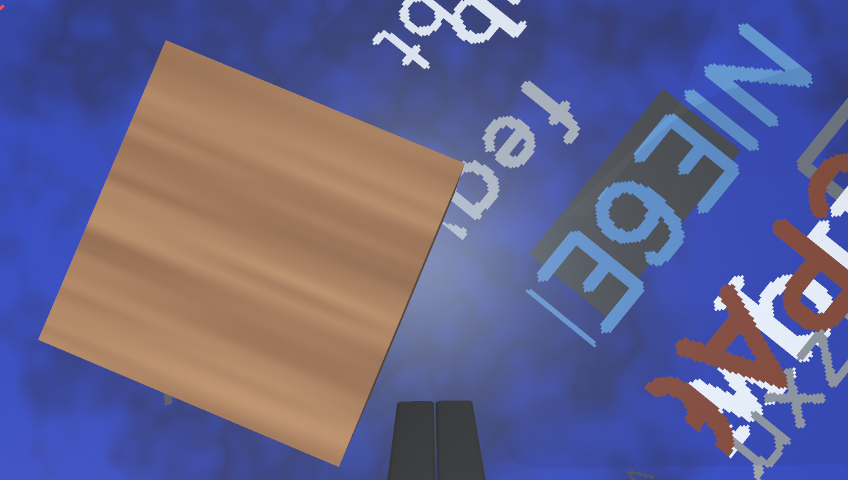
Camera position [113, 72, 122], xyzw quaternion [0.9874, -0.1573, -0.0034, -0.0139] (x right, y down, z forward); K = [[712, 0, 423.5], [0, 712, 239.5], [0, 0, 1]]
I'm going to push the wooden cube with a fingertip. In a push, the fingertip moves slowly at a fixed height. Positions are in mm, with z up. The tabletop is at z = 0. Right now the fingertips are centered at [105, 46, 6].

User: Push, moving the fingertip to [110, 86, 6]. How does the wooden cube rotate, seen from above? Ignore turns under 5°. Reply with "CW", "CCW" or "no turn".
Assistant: CCW
